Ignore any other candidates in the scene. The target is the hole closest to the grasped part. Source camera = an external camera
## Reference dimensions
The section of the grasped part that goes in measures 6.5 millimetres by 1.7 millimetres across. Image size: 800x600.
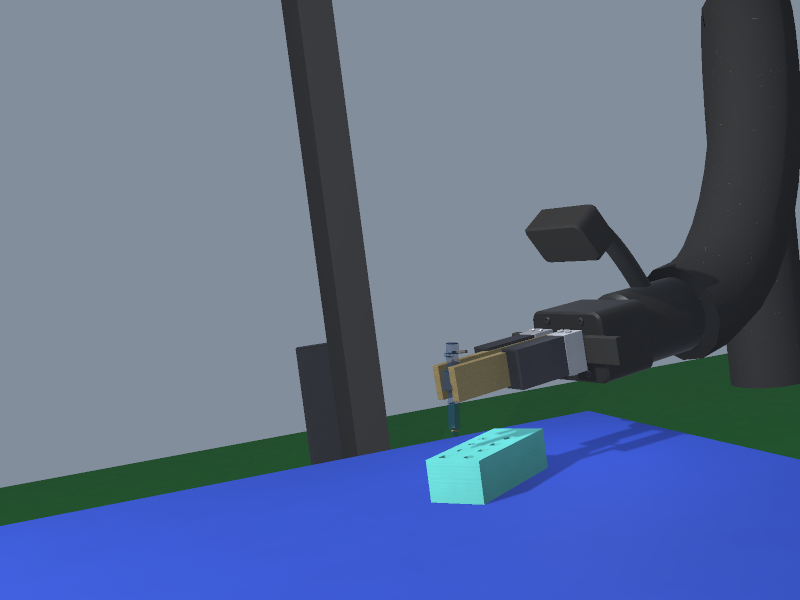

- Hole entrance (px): (459, 450)
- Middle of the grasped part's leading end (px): (454, 436)
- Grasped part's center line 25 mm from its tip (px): (453, 397)
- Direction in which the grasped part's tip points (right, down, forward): [0.02, 0.98, -0.20]
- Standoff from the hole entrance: 9.5 mm
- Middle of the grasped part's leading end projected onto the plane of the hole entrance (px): (456, 451)
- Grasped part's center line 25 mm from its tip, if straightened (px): (449, 398)
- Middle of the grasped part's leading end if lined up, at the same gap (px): (457, 435)
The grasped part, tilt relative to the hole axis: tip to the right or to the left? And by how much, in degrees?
6° left
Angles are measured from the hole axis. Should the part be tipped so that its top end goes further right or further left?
left
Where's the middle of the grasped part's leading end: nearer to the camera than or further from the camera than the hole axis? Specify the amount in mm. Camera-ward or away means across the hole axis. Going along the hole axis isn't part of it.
Unclear from this view: somewhere between 13.0 mm nearer and 0.0 mm. I'd look again from closer, or from another side.
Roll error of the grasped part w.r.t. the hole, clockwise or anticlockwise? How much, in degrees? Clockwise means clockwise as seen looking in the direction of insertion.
Hard to tell from this view: somewhere between 16° clockwise and 30° anticlockwise. I'd look again from closer, or from another side.
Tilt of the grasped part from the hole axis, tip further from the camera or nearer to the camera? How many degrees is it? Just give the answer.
15° nearer
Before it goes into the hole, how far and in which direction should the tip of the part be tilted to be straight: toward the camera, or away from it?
15° away from the camera
